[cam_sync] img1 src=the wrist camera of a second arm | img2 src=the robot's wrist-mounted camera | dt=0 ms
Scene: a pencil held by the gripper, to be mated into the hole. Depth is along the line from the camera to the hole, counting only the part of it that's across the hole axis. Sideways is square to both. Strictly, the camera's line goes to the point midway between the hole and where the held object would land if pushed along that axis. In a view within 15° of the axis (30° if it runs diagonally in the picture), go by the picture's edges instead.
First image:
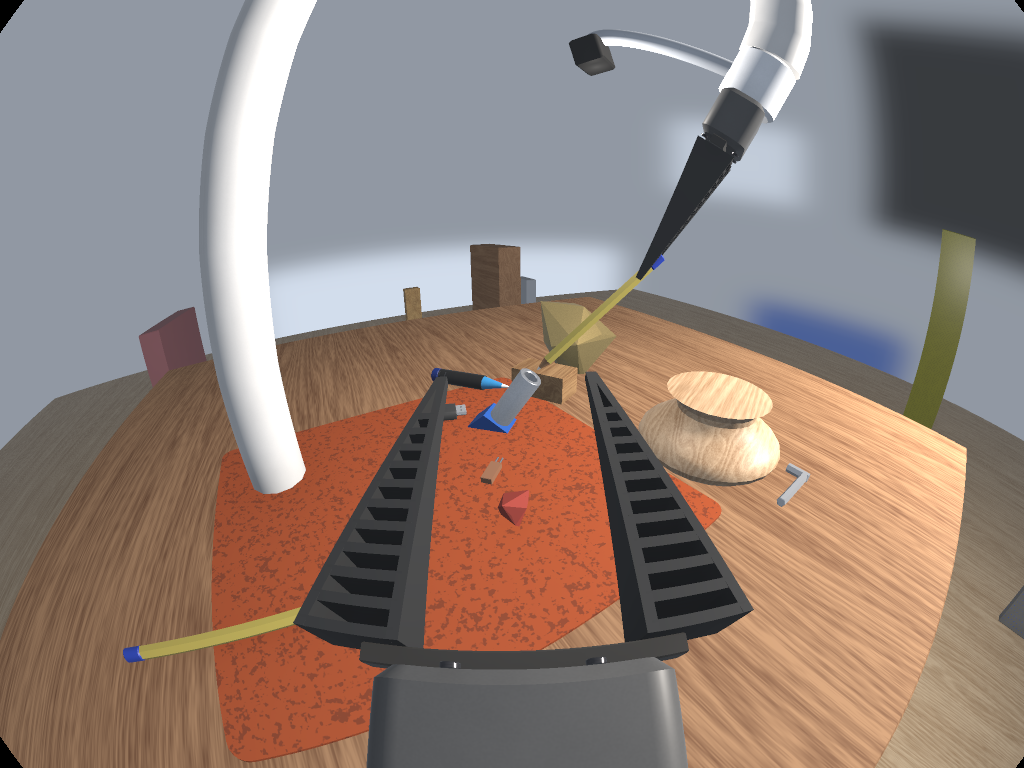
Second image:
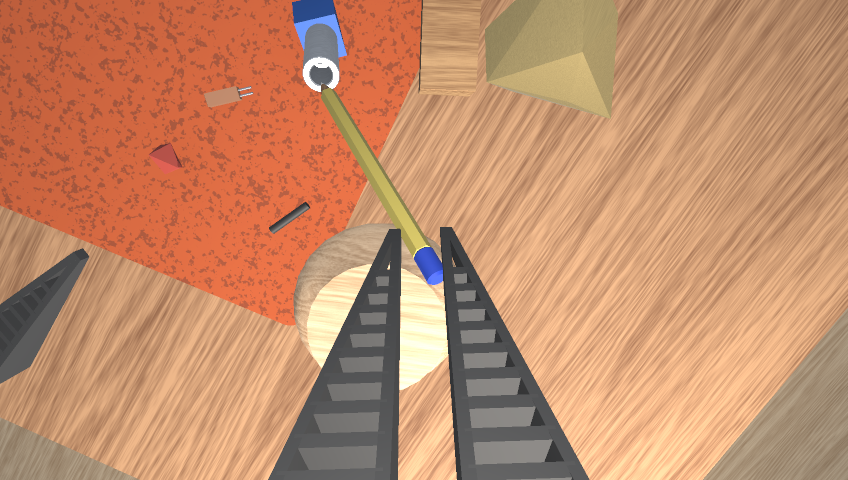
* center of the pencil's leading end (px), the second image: (321, 83)
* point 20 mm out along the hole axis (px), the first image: (545, 357)
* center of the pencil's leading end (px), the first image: (537, 369)

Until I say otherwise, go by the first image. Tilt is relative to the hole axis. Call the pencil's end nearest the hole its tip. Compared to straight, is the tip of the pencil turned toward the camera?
Yes

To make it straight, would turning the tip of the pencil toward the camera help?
No
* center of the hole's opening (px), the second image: (321, 75)
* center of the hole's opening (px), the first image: (531, 376)
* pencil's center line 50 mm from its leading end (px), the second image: (356, 142)
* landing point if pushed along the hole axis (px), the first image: (531, 377)
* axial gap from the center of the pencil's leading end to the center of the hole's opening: 8 mm
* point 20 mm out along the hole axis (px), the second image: (321, 92)
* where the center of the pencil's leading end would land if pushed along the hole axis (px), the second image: (321, 76)

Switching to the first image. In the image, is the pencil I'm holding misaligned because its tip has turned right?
No

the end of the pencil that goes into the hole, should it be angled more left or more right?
right
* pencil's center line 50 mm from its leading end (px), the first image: (585, 326)
